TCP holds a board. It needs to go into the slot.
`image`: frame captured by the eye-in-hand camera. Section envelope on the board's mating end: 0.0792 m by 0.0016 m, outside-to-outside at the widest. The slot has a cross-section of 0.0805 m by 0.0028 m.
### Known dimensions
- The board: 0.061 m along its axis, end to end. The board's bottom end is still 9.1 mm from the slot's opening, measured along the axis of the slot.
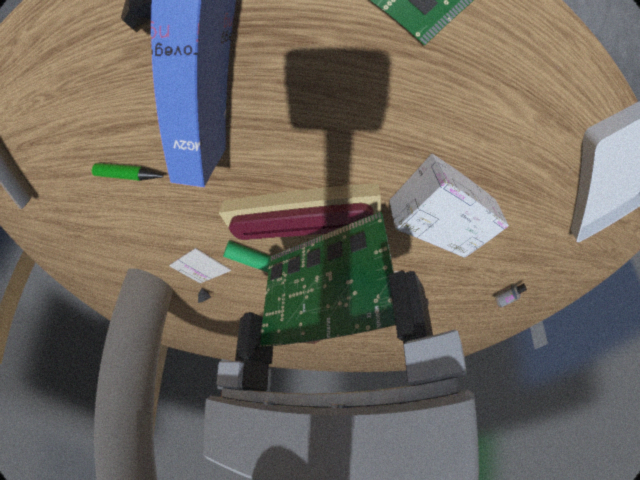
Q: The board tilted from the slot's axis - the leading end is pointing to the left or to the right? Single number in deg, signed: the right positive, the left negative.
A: -2.2
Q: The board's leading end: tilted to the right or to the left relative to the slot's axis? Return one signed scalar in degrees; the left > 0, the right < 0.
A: 2.2
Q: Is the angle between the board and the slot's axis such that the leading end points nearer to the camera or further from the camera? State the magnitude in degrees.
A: Further, 0.6°
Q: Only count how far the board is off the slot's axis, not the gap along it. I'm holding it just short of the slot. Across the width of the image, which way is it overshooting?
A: To the right.
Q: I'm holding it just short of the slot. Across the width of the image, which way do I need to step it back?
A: To the left.
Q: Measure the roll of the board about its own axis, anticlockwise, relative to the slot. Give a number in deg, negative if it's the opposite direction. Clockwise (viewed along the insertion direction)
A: 23.4
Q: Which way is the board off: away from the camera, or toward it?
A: toward
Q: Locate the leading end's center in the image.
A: (320, 236)
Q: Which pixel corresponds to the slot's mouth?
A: (300, 229)
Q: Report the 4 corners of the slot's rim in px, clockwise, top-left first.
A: (243, 232), (362, 222), (363, 225), (245, 235)
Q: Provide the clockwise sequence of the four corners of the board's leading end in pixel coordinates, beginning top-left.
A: (272, 255), (377, 212), (379, 214), (273, 256)
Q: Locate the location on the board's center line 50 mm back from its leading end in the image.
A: (320, 317)
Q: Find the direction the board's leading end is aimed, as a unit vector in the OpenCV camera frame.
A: [0.00, -0.80, 0.61]
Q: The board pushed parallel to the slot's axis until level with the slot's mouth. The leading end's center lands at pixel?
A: (320, 225)
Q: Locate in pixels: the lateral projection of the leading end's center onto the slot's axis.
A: (299, 240)
